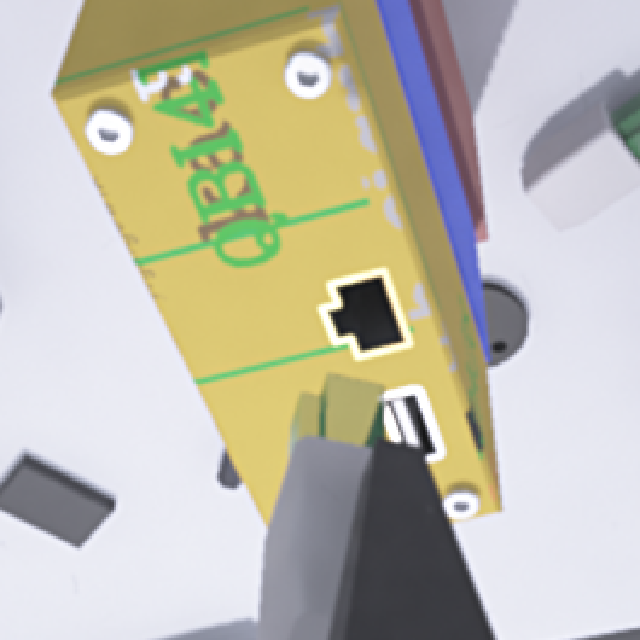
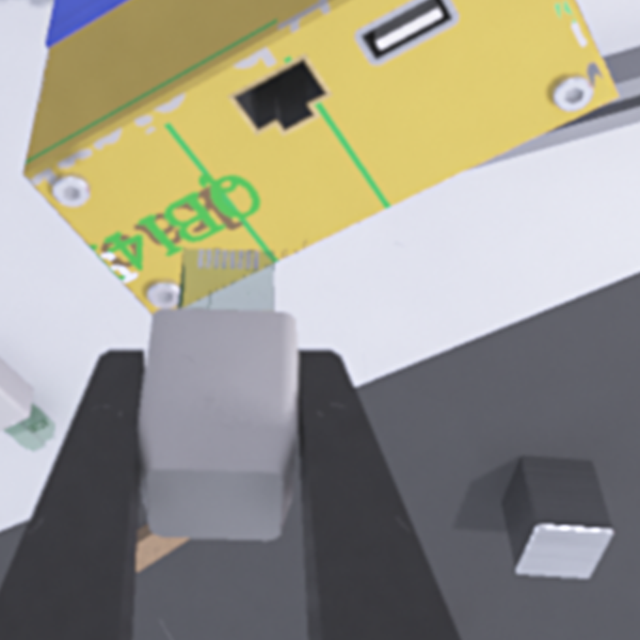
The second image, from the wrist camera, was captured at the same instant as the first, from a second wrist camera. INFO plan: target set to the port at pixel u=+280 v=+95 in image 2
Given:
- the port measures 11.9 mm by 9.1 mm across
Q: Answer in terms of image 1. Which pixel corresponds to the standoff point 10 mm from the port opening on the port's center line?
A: (371, 360)
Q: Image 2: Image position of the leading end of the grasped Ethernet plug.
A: (229, 267)
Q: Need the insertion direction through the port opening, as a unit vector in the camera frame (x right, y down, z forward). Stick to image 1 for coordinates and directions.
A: [-0.02, -0.68, 0.73]
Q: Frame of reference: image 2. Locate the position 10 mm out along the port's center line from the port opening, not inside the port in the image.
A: (282, 134)
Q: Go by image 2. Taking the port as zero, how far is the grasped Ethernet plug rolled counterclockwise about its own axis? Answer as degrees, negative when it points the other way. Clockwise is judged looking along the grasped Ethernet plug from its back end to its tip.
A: -33
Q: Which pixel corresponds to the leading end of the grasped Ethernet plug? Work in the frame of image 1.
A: (342, 417)
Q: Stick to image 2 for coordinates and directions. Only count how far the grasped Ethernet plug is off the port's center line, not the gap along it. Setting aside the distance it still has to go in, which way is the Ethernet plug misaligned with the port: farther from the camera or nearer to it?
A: Farther
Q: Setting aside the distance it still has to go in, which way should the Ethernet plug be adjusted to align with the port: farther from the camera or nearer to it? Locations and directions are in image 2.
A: Nearer
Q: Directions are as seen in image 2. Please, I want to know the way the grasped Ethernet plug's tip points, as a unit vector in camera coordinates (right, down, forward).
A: [0.02, -0.69, 0.73]
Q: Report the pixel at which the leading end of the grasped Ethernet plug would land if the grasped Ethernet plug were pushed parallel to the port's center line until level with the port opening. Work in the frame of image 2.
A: (228, 127)
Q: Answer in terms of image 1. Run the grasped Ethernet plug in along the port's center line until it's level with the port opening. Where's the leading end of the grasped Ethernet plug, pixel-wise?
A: (345, 259)
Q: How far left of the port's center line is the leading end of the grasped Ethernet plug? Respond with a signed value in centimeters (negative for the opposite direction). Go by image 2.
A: +0.8
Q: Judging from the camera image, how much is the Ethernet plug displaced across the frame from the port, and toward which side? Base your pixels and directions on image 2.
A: 8 mm toward the left
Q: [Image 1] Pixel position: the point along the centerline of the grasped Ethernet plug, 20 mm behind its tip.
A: (342, 536)
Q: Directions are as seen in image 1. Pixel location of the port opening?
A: (370, 314)
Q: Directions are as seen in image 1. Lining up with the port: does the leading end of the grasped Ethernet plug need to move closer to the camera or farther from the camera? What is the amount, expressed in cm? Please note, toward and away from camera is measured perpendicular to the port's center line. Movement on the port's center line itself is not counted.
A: farther, 0.9 cm
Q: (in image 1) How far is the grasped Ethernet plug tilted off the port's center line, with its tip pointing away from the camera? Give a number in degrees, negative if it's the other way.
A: +2
